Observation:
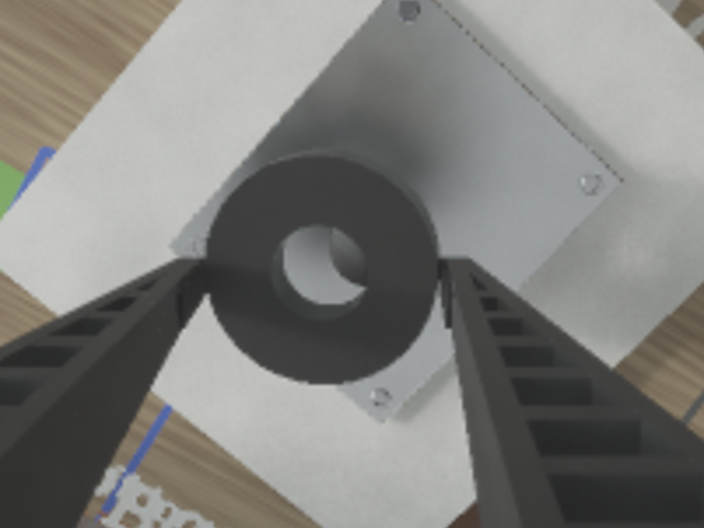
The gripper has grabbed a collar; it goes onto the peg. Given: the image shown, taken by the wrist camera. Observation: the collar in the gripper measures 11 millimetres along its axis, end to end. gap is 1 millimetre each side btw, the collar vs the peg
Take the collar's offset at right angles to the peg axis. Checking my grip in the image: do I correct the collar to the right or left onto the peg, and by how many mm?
Right, 7 mm
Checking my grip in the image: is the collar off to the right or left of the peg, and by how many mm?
Left, 7 mm
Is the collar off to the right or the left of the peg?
It's off to the left.
